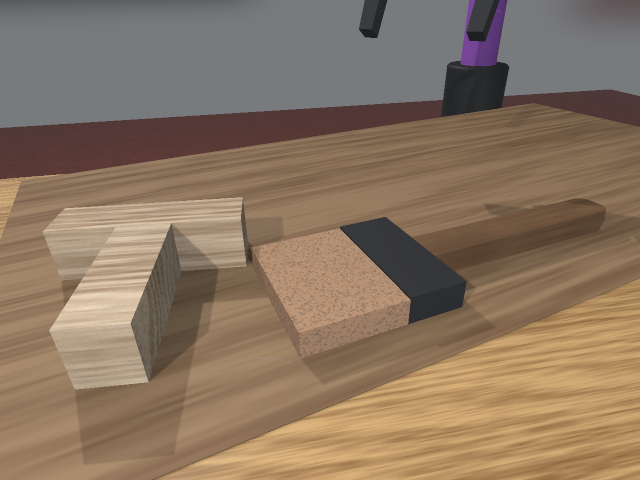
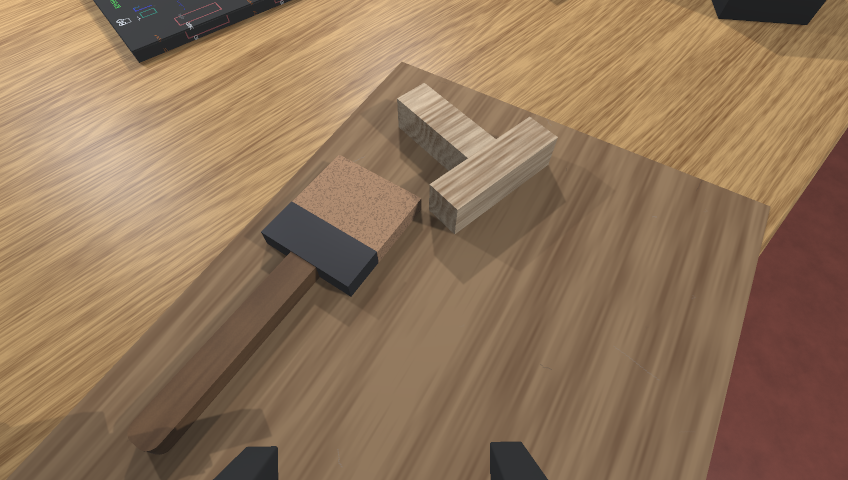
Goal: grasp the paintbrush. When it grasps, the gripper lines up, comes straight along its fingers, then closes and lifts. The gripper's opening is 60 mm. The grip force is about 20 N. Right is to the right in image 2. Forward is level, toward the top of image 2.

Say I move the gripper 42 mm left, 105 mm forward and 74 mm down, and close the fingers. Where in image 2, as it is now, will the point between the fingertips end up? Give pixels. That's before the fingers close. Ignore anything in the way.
(324, 264)

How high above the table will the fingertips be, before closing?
17 mm

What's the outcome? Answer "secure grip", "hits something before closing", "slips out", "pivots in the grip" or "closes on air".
closes on air

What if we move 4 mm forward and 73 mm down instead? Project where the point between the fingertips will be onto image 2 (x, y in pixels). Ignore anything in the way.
(396, 473)
